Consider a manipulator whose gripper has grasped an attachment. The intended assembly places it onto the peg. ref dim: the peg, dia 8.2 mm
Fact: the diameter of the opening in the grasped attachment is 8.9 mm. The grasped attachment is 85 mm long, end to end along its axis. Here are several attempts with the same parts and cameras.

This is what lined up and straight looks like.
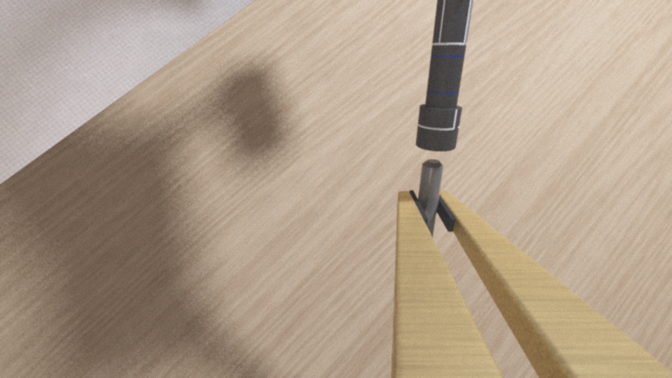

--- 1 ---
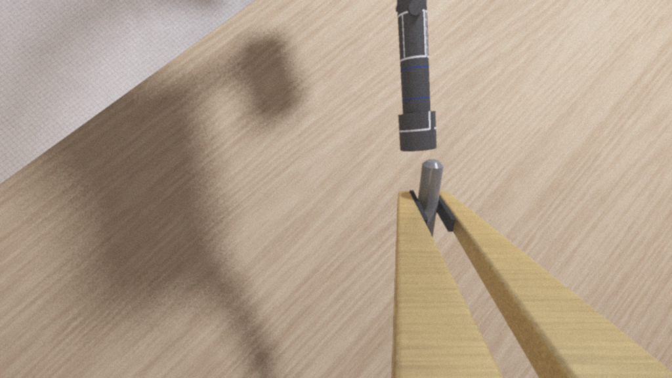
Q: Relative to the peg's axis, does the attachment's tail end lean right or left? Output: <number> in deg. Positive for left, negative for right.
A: 9

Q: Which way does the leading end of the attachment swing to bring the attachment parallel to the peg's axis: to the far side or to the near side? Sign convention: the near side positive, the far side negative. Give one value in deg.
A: -10
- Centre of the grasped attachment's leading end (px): (418, 149)
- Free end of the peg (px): (433, 160)

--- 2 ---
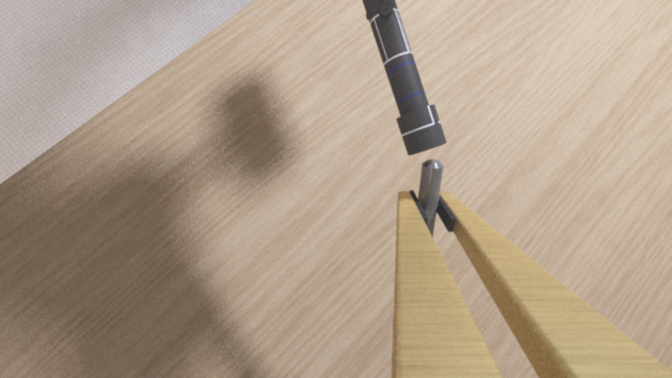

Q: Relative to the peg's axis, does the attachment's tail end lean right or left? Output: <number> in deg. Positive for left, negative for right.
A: 24

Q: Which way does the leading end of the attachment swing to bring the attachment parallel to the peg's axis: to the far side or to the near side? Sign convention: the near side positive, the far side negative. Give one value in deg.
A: -14
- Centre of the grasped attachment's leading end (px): (427, 149)
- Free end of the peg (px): (433, 160)

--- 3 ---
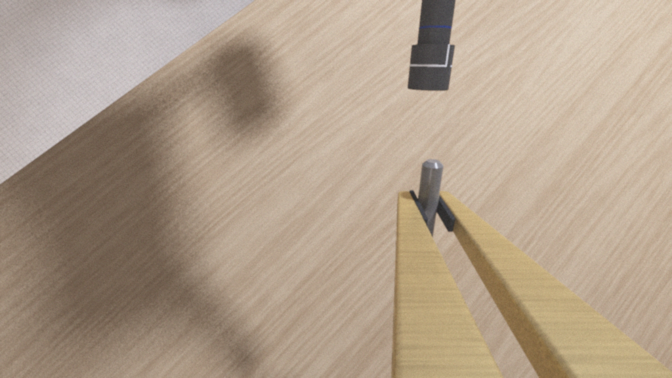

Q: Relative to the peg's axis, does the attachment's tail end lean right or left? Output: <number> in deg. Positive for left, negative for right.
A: 0

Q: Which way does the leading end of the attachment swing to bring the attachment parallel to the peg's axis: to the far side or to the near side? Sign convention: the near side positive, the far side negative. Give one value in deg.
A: -2
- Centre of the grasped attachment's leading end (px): (427, 89)
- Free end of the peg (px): (433, 160)

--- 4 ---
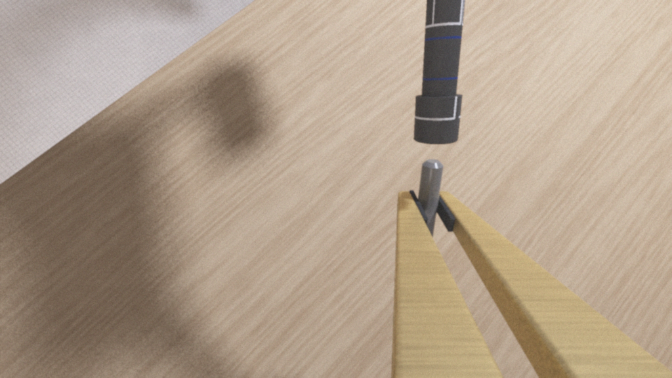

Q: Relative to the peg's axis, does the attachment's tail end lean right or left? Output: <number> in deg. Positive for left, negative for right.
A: 3

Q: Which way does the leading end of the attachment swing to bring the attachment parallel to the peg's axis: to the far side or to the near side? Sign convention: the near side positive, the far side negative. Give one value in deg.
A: -2
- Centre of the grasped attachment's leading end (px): (435, 139)
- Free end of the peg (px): (433, 160)
